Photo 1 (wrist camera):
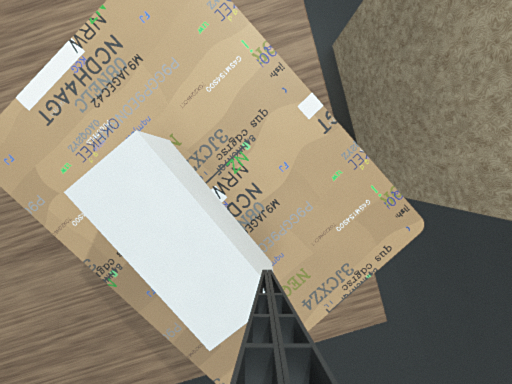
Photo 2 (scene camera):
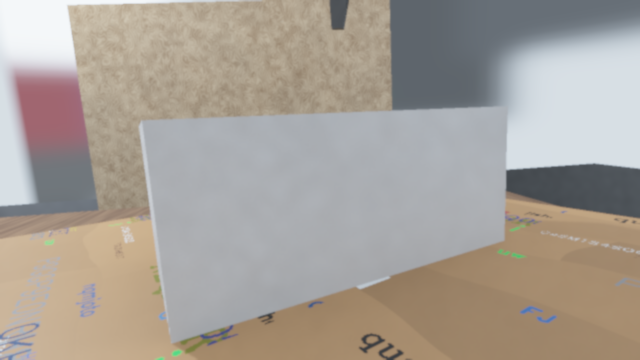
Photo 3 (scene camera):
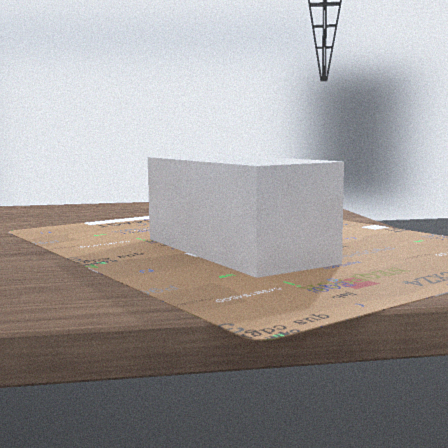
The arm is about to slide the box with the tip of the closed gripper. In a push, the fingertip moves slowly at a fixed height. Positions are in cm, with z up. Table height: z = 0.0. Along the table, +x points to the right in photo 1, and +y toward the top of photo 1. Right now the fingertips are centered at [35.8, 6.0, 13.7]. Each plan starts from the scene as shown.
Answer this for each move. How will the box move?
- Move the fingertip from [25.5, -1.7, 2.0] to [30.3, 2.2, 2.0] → It slides, and turns counterclockwise by about 20° (seen from above).
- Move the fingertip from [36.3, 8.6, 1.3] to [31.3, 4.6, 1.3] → It slides, and turns clockwise by about 25° (seen from above).
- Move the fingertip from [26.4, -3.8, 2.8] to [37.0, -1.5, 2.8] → It slides, and turns counterclockwise by about 25° (seen from above).
